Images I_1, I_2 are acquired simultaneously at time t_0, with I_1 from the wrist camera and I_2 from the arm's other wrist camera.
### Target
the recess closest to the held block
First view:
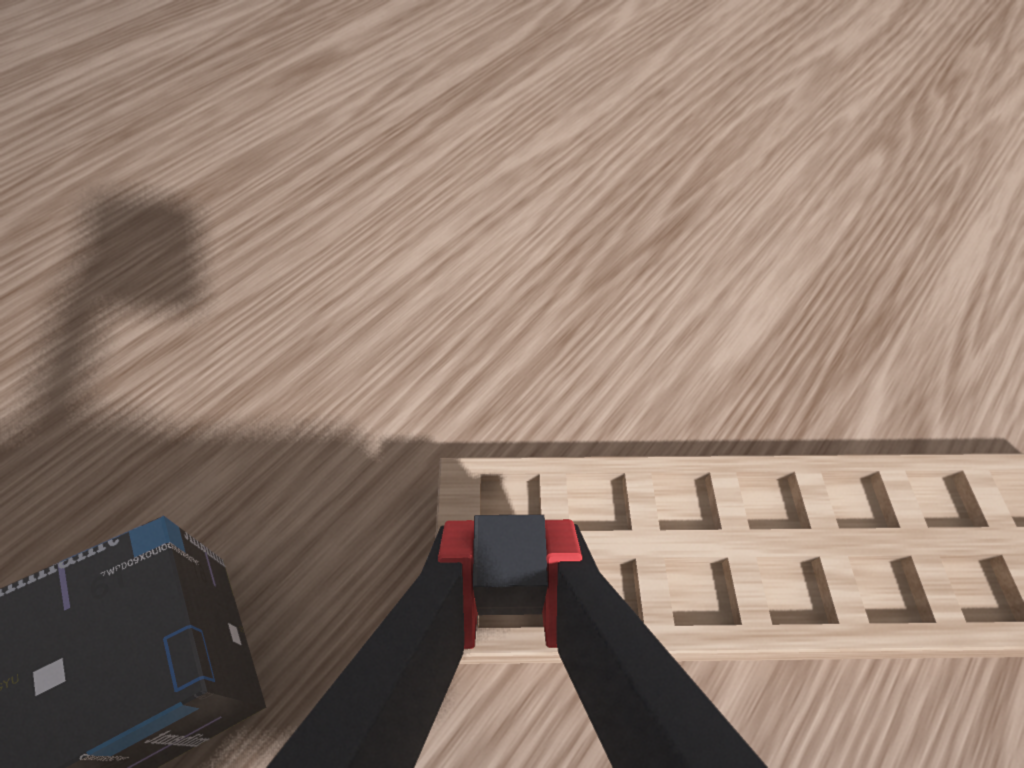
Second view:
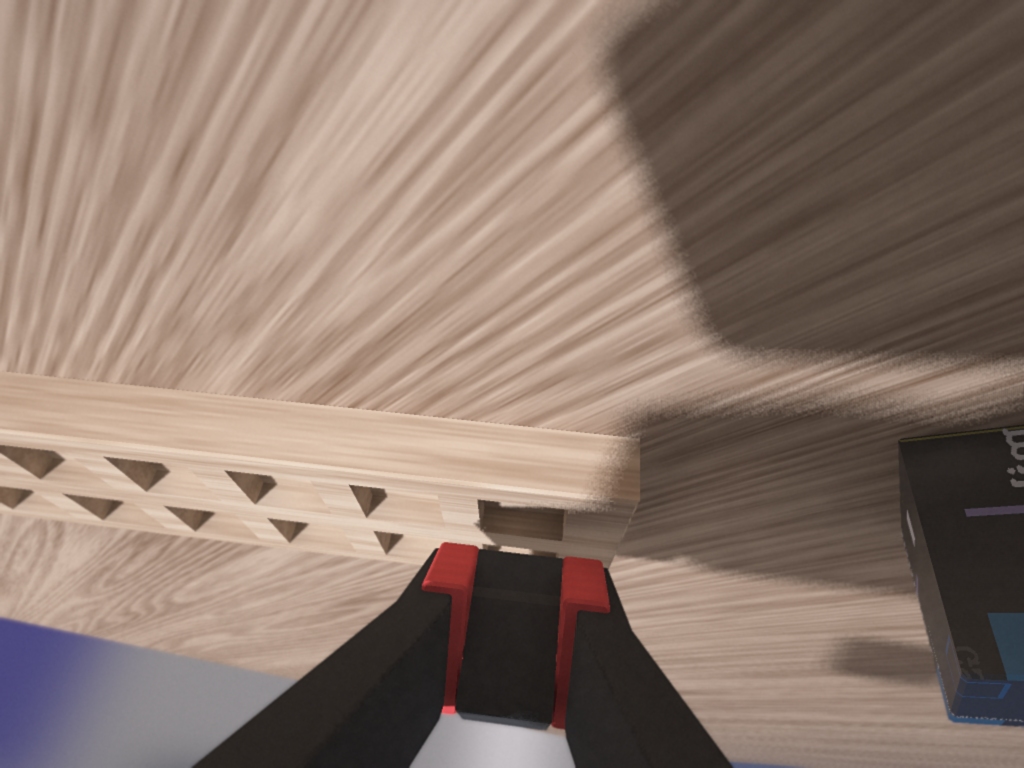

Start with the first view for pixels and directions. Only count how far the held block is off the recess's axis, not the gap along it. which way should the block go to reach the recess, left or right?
right
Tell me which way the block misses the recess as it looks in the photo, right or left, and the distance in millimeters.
Left, 0.6 millimeters
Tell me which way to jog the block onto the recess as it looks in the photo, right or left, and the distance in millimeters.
Right, 0.6 millimeters
